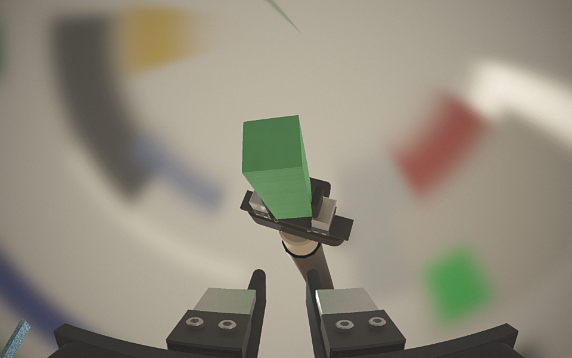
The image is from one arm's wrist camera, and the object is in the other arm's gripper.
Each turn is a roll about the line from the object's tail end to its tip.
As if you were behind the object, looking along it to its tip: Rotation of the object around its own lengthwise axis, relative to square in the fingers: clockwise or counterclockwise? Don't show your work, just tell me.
Clockwise

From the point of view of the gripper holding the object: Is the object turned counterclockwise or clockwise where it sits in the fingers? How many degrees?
Clockwise, 21.0°
